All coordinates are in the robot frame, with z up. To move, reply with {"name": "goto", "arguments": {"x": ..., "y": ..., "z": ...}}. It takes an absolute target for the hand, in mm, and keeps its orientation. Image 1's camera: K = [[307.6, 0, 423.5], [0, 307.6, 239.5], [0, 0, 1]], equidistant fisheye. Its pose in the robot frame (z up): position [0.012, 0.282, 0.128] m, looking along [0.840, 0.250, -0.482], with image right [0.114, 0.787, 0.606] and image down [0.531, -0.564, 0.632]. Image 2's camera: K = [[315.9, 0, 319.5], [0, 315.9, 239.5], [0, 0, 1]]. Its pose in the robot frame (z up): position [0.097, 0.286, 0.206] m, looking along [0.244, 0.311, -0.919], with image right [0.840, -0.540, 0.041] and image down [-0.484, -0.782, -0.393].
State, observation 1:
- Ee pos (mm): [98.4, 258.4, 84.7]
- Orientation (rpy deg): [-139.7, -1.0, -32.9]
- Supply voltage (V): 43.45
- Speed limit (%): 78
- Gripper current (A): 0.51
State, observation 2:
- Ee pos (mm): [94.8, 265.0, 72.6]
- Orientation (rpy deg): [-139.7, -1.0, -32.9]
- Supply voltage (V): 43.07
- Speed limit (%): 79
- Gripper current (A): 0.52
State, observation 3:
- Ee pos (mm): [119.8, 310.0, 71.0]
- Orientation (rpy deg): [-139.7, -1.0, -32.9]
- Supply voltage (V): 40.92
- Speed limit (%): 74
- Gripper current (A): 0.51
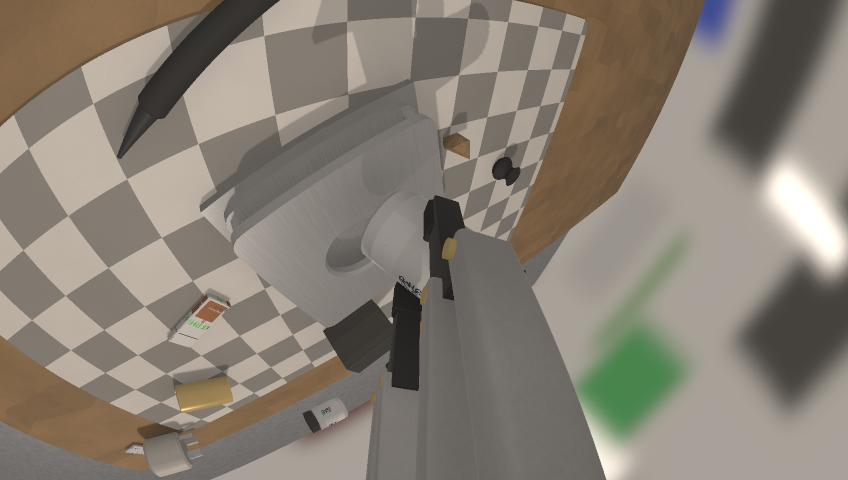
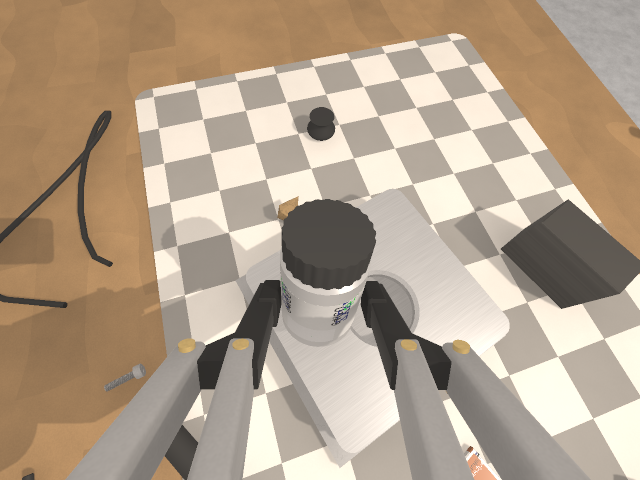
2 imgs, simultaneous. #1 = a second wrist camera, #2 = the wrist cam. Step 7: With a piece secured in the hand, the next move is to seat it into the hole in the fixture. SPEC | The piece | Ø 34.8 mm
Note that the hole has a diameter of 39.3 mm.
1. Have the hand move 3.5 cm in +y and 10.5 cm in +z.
{"name": "goto", "arguments": {"x": 119.8, "y": 345.0, "z": 176.0}}
